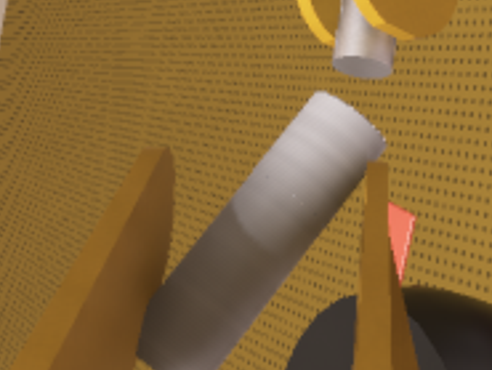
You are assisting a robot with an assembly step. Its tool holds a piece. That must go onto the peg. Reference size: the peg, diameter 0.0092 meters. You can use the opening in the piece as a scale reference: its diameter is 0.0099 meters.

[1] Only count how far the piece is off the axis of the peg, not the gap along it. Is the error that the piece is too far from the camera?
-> Yes
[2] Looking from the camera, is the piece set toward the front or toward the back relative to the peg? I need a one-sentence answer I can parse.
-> It is set toward the back.
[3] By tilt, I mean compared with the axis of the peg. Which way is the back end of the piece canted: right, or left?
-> It's canted left.
